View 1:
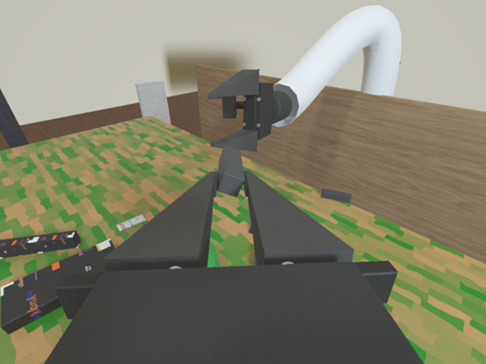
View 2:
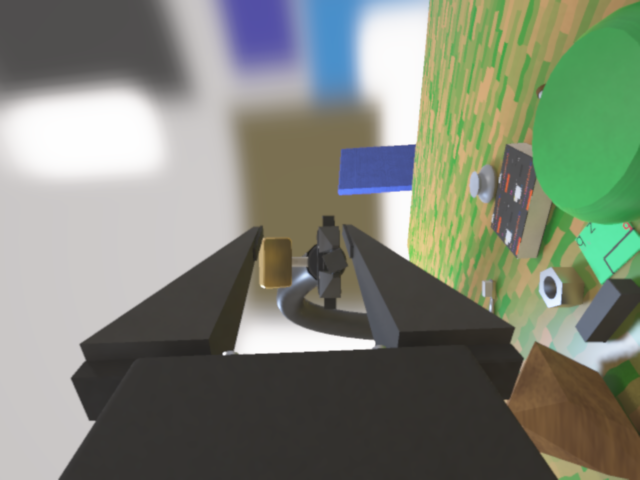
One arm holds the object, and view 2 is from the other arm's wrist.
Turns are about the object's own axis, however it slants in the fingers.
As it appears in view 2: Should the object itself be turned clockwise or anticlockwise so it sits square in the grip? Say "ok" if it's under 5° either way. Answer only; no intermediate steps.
Clockwise

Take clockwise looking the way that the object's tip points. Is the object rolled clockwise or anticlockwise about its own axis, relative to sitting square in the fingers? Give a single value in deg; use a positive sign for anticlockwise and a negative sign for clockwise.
-23

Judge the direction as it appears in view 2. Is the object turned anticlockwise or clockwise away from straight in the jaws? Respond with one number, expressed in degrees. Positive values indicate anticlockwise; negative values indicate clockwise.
23
